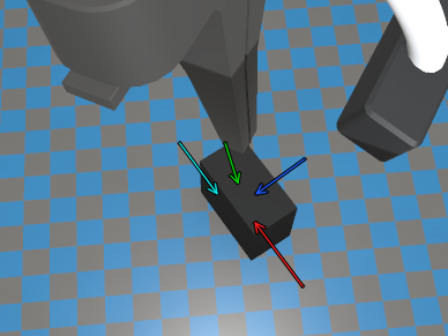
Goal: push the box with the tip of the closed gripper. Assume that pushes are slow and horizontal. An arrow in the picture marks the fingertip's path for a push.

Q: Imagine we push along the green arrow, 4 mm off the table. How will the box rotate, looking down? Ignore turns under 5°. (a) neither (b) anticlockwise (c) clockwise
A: a
